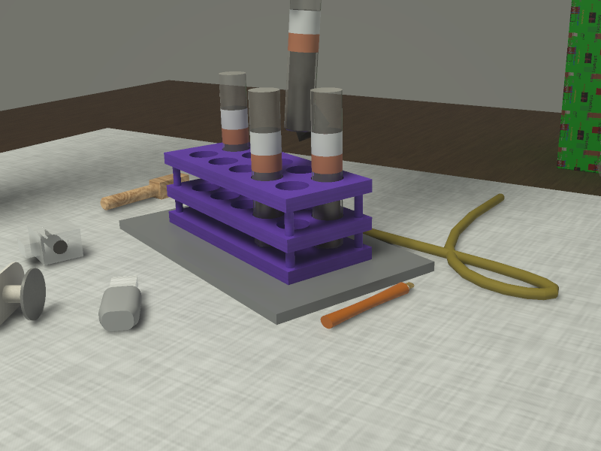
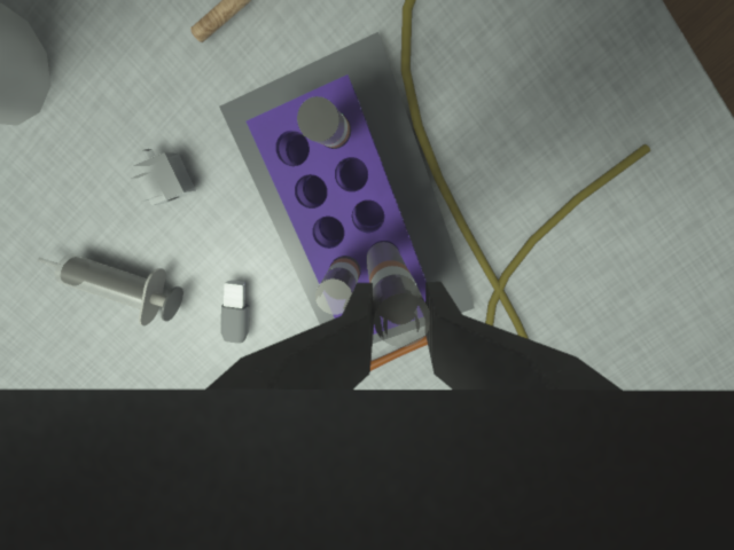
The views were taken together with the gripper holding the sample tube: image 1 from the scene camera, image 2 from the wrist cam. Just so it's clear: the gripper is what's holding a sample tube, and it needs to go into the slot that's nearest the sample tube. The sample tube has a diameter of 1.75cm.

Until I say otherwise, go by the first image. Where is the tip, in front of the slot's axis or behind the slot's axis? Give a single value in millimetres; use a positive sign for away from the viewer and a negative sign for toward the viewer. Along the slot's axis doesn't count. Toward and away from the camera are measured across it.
+3.8
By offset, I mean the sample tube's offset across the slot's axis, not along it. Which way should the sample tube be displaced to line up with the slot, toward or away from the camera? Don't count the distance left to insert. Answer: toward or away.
toward
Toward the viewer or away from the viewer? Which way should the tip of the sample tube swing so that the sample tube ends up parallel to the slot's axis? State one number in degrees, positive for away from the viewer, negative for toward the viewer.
+1
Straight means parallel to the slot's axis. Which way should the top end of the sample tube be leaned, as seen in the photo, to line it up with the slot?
Left
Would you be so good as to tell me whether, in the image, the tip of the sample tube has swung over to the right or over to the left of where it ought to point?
It has swung 4° over to the left.
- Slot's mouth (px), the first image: (301, 169)
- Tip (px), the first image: (298, 129)
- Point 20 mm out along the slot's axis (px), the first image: (300, 136)
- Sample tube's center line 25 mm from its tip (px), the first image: (301, 86)
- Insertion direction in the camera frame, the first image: [0.02, 0.95, 0.32]
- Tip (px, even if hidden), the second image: (383, 258)
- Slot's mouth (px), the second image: (383, 256)
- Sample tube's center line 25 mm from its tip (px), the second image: (386, 269)
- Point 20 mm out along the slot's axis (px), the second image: (383, 264)
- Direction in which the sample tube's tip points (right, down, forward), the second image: [-0.03, -0.28, 0.96]
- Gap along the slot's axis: 23.2 mm
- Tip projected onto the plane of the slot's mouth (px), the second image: (383, 249)
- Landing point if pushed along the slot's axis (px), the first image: (299, 168)
